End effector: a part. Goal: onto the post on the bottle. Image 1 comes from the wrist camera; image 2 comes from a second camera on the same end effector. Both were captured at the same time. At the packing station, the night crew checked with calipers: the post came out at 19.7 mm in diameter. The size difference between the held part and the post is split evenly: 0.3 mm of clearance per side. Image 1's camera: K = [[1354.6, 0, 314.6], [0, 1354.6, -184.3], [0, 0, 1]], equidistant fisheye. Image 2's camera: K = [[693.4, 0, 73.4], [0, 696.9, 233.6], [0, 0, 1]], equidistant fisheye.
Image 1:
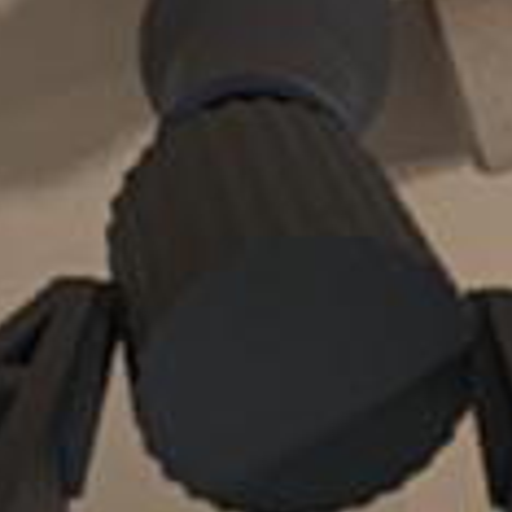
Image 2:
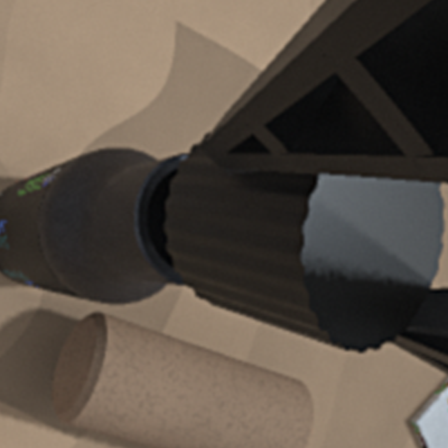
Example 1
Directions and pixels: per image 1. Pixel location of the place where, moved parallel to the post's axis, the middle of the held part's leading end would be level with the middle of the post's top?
(256, 170)

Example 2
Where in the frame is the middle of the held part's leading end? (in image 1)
(251, 233)

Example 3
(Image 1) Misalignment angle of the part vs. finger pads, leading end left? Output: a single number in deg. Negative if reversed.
12

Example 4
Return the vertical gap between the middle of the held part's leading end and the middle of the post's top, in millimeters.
12.7

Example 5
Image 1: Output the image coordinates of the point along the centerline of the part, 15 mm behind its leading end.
(286, 325)

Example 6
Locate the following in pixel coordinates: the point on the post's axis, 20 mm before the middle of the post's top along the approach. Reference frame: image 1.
(246, 276)

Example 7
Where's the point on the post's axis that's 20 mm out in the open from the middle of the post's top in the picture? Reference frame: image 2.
(272, 213)

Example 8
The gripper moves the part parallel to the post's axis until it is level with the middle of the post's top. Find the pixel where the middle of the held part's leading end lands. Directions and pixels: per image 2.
(197, 219)

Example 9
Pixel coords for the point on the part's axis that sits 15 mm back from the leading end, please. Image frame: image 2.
(325, 229)

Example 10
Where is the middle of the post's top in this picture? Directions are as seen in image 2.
(197, 219)

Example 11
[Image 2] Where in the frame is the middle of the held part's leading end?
(241, 216)

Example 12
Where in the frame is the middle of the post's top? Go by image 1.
(256, 170)

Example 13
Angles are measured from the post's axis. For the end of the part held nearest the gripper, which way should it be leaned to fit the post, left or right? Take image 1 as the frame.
left
